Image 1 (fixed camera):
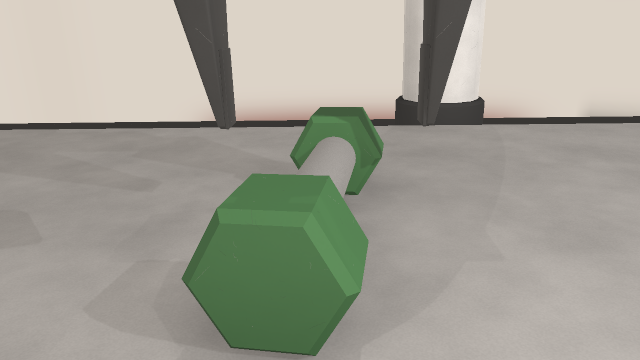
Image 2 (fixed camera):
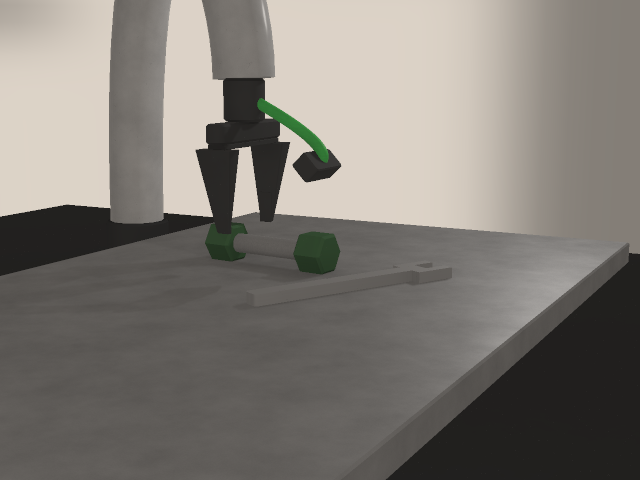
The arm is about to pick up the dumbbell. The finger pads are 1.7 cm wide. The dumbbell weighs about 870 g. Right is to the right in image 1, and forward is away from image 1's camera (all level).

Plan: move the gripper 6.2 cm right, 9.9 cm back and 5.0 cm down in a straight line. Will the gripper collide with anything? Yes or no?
Yes
